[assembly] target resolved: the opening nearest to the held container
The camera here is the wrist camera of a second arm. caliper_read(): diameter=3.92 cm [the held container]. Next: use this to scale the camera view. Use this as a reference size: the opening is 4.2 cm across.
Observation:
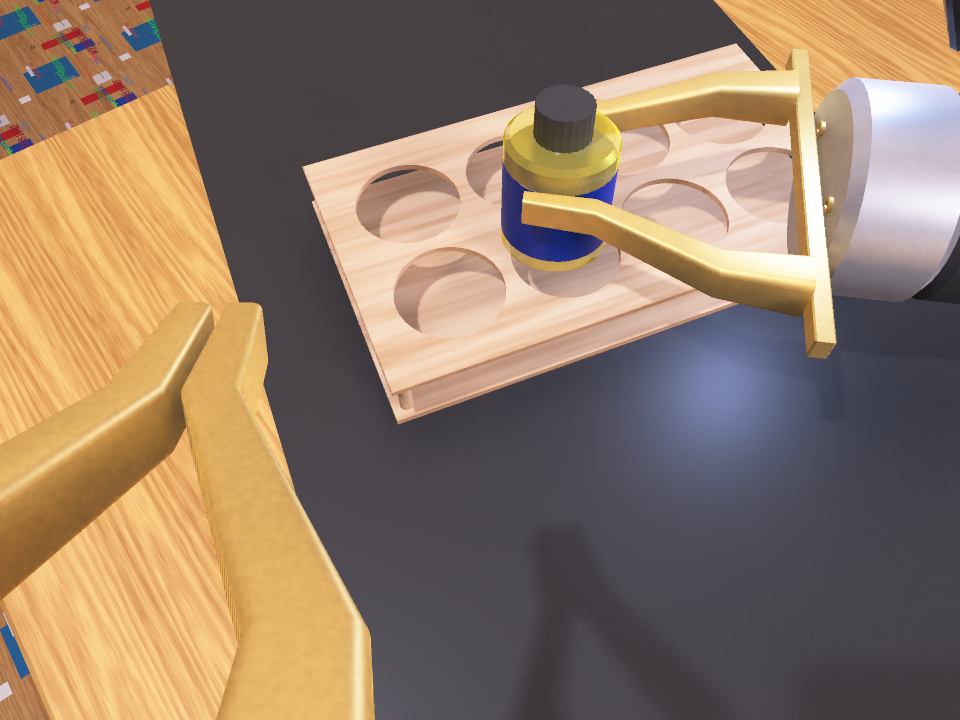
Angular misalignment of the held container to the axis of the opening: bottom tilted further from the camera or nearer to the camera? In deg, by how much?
Nearer, 5.1°
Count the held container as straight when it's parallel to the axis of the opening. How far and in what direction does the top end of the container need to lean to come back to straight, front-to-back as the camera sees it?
5.1° toward the camera
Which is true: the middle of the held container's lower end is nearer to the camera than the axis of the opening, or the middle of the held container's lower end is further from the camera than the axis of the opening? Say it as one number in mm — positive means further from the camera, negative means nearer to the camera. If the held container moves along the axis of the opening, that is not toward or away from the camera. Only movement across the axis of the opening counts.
0.2
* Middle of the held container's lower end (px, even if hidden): [552, 236]
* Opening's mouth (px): [565, 253]
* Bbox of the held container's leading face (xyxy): [506, 204, 599, 271]
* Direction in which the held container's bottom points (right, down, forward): [0.00, 0.60, 0.80]
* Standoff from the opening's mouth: 8.5 mm
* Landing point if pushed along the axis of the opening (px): [551, 251]
